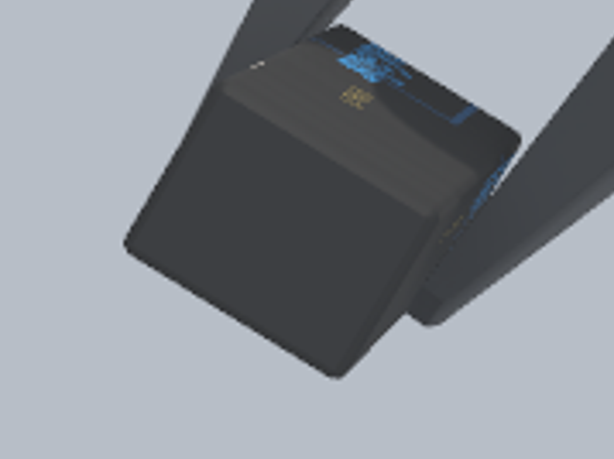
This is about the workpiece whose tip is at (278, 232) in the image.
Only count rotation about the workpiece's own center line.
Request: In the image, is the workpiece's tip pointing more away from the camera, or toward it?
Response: toward
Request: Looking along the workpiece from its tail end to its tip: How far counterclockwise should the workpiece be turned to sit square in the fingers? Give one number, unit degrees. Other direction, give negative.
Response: 5
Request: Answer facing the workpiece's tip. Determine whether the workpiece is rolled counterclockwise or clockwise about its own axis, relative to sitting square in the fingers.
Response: counterclockwise
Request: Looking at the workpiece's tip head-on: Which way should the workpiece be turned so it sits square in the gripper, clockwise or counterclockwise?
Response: clockwise
